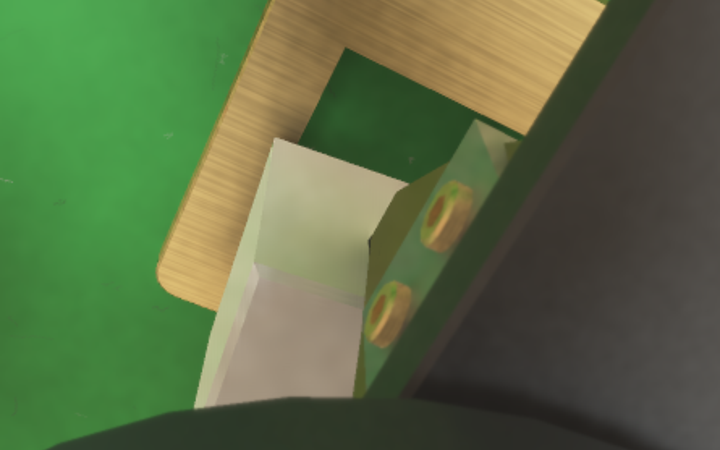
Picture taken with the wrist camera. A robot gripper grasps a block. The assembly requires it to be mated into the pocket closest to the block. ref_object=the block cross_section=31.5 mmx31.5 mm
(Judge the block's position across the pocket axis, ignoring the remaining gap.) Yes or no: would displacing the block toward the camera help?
Yes
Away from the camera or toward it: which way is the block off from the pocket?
away
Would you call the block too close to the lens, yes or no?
No
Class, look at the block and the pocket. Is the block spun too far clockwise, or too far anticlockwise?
anticlockwise
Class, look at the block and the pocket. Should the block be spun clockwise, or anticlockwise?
clockwise
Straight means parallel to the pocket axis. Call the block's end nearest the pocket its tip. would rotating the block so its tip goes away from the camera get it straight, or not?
no
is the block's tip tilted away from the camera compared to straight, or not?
yes
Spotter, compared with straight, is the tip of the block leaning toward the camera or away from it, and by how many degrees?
Away from the camera, 6°
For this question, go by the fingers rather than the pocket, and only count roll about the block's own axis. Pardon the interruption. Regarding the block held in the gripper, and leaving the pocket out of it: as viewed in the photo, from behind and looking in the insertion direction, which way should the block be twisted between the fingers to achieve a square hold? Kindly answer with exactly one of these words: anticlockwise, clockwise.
clockwise
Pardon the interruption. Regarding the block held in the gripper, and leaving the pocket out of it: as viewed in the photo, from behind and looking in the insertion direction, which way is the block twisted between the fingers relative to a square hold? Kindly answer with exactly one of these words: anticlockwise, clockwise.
anticlockwise
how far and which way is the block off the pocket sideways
8.4 mm left
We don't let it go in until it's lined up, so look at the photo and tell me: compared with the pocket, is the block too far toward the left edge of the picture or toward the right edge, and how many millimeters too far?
Toward the left edge, 8.4 mm
